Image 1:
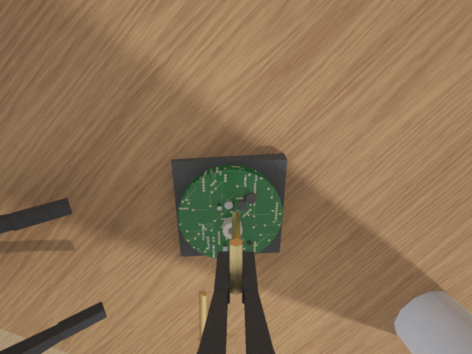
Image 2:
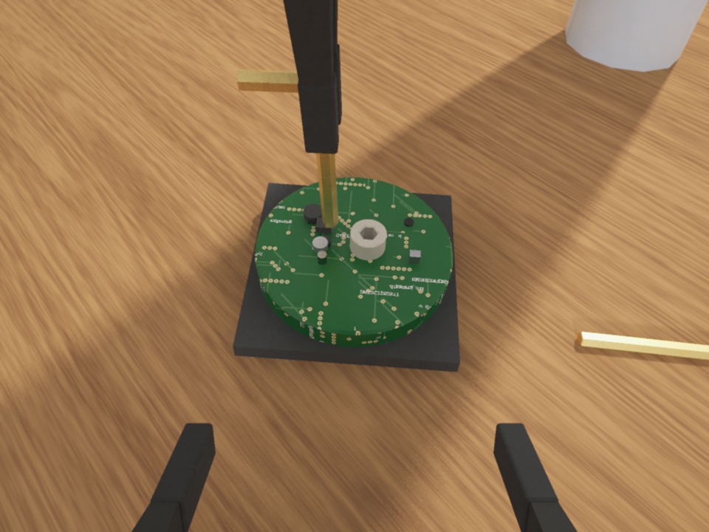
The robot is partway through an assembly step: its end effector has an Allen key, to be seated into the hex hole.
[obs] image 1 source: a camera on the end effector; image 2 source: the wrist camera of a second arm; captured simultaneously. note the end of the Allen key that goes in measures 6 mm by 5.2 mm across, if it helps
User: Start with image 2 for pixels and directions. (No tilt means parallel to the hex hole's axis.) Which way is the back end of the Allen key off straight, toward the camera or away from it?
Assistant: Toward the camera, by 4°.

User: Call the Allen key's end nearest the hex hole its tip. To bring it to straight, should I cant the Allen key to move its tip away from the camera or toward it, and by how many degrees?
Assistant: Tip toward the camera, 4°

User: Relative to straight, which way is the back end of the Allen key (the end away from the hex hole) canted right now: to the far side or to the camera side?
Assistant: Camera side

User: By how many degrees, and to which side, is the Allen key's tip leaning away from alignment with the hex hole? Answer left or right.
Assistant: 2 degrees, right

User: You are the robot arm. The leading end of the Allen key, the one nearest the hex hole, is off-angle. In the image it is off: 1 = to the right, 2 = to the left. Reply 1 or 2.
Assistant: 1

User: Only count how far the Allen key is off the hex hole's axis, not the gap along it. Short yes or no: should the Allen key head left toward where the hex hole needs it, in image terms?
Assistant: No

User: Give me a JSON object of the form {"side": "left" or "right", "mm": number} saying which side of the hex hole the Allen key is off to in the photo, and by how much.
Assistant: {"side": "left", "mm": 14}

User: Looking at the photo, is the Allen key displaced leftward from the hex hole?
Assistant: Yes

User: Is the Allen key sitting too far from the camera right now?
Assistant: Yes
